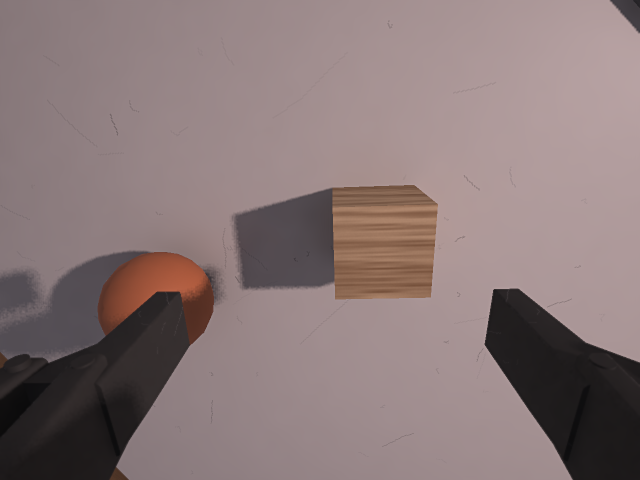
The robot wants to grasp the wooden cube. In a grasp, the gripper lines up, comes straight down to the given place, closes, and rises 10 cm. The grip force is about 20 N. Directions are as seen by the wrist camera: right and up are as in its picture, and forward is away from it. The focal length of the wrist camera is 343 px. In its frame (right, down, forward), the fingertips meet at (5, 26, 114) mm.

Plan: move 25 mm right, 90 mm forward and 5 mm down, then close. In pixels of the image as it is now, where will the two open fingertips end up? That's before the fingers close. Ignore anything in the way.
(285, 292) and (456, 291)

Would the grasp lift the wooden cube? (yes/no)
no

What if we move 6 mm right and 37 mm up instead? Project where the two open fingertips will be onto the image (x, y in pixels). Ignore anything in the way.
(202, 210) and (506, 205)

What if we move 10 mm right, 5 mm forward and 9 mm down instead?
(219, 342) and (511, 342)
